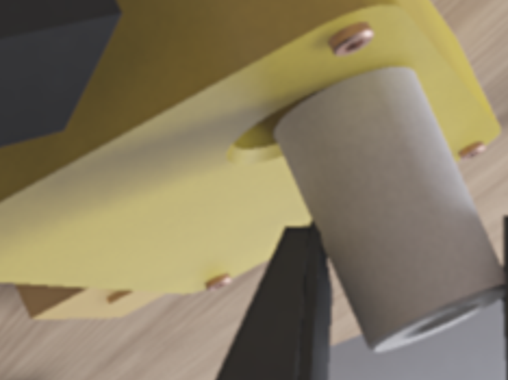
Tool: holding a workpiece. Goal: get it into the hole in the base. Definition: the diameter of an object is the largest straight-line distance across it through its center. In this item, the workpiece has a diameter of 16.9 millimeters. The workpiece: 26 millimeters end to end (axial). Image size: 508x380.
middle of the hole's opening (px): (307, 122)
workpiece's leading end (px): (345, 106)
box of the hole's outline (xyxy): [237, 83, 376, 159]
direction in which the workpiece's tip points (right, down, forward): [-0.41, -0.91, 0.08]
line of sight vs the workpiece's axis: 73°

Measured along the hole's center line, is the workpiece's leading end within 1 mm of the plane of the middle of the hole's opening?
yes
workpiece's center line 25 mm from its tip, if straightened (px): (443, 310)
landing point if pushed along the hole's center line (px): (343, 102)

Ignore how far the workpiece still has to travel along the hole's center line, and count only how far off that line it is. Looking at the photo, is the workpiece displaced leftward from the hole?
No

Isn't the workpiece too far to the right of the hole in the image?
Yes

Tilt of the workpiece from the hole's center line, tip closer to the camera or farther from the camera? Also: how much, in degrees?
farther, 2°

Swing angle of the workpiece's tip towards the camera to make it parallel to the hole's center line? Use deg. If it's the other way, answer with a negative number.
2
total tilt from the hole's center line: 2°
